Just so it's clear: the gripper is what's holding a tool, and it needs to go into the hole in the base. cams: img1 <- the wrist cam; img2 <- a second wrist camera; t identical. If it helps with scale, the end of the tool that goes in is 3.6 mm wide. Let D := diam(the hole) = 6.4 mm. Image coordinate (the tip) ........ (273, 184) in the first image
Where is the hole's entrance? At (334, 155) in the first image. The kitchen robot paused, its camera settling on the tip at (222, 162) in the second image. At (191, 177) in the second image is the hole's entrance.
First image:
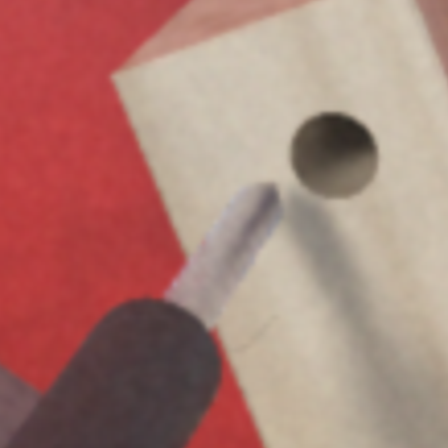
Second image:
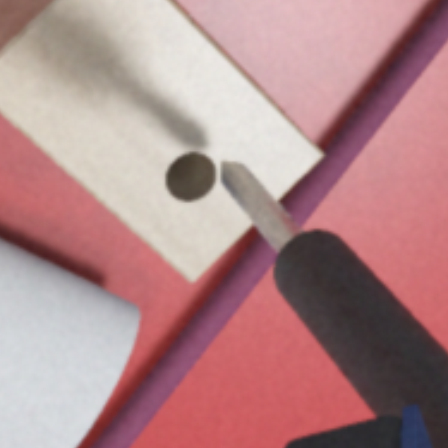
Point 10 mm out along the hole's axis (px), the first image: (307, 194)
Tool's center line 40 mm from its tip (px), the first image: (130, 399)
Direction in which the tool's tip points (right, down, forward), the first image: [0.32, -0.26, 0.91]
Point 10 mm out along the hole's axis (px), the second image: (213, 208)
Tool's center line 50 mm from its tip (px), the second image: (364, 329)
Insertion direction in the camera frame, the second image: [-0.43, -0.30, 0.86]
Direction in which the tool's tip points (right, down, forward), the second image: [-0.42, -0.26, 0.87]
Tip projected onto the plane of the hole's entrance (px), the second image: (216, 153)
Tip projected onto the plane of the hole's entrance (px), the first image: (281, 173)
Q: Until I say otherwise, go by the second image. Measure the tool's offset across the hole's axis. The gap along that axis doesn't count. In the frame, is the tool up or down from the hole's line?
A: It's up from the line in the frame.
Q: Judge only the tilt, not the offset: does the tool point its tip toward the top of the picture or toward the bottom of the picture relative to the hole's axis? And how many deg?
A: Down, 2.4 degrees
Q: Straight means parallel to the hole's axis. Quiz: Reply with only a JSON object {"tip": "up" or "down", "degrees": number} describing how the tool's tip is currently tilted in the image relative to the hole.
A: {"tip": "down", "degrees": 2.4}
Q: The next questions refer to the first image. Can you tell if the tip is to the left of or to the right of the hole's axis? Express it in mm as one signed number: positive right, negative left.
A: -3.7
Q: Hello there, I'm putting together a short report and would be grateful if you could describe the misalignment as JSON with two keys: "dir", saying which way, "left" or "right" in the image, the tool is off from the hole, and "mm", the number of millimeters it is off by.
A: {"dir": "left", "mm": 3.7}
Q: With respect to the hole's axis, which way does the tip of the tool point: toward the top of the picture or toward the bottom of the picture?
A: Up
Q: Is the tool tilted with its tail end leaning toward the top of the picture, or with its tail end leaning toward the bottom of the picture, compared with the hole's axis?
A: Down
